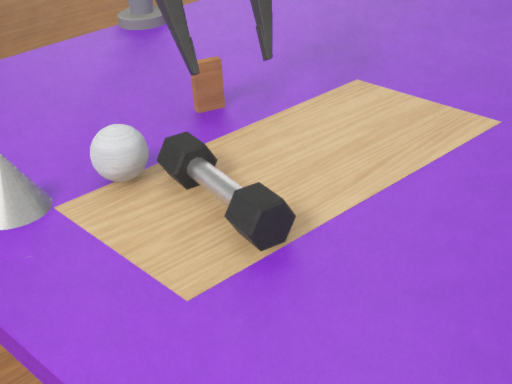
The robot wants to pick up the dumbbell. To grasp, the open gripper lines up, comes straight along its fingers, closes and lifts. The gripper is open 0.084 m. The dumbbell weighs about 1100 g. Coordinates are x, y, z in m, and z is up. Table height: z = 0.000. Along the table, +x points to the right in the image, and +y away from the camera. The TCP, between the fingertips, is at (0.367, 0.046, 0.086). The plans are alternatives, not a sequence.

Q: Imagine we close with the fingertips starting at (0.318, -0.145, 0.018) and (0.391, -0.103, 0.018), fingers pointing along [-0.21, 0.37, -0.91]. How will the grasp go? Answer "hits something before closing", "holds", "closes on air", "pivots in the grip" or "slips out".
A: holds

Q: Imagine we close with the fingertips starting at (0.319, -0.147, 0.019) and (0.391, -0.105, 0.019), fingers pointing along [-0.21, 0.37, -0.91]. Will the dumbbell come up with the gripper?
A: Yes.

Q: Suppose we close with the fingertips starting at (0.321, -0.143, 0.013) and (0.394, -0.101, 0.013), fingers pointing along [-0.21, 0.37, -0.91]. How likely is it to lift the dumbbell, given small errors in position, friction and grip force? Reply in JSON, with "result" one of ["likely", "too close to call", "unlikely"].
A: {"result": "likely"}

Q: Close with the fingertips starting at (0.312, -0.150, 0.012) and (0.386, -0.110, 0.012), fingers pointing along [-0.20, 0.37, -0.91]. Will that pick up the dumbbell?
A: Yes

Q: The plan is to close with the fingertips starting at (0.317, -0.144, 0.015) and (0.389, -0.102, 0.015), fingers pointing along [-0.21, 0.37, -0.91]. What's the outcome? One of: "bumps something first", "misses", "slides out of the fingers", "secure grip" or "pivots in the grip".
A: secure grip

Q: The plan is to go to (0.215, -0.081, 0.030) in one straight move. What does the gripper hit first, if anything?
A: The ball
